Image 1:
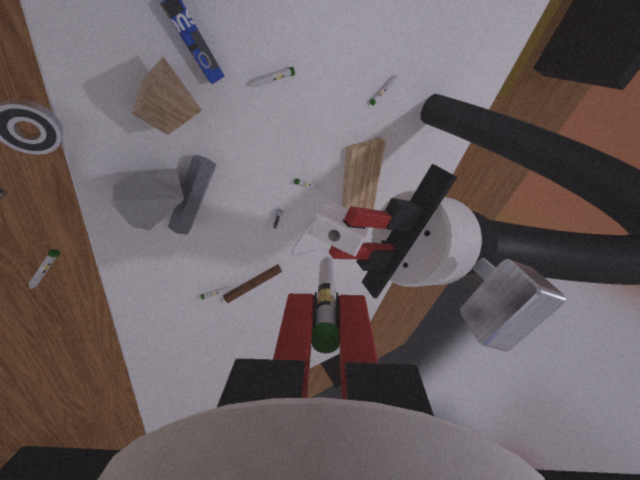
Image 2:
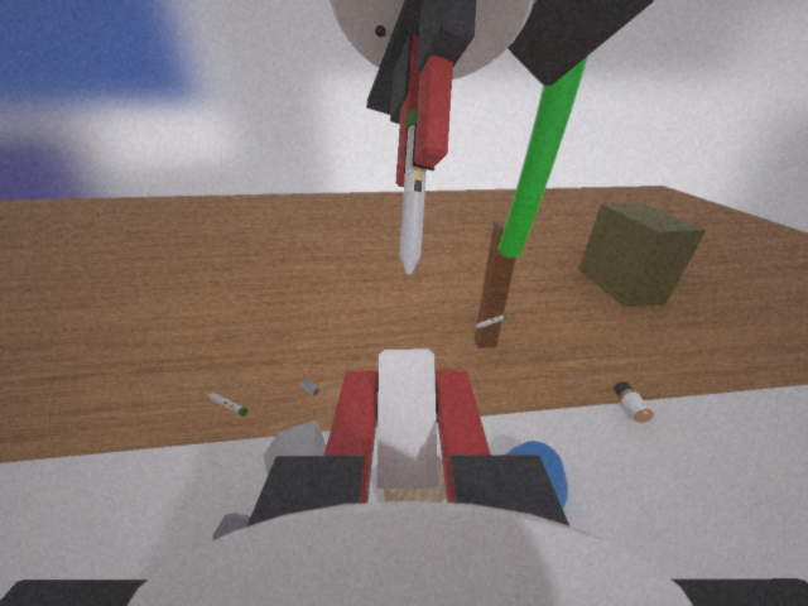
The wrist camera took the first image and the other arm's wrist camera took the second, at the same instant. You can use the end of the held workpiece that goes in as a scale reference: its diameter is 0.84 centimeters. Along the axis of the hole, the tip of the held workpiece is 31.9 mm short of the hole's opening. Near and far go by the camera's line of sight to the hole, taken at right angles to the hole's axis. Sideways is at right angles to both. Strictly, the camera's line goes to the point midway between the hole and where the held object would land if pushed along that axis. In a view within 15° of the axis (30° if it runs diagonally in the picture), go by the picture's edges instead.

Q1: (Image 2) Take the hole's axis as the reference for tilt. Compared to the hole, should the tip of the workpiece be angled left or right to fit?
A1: Right.
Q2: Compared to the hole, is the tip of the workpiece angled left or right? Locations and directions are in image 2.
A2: Left.
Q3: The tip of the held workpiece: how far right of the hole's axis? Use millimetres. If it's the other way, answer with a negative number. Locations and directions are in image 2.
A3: 1
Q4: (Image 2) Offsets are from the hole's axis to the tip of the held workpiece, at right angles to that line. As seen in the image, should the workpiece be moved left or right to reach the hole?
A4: Left
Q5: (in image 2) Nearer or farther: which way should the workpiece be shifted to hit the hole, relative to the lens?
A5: Farther
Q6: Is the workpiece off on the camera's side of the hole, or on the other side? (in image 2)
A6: the camera's side
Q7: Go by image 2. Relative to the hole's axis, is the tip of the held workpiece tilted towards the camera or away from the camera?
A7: Away
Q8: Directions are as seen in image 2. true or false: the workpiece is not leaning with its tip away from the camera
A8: false
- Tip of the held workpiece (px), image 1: x=327, y=257
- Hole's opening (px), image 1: x=334, y=235
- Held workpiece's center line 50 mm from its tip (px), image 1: x=326, y=316
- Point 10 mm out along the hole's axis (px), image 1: x=330, y=241
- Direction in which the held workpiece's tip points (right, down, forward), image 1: [0.04, -0.43, 0.90]
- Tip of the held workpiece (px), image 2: x=408, y=274
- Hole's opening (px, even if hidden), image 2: x=407, y=356
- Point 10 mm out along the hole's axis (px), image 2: x=406, y=330
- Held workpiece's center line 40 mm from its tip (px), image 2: x=415, y=175
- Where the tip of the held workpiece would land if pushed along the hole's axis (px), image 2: x=409, y=355
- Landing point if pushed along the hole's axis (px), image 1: x=338, y=236
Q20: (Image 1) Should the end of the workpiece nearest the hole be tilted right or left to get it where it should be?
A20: right
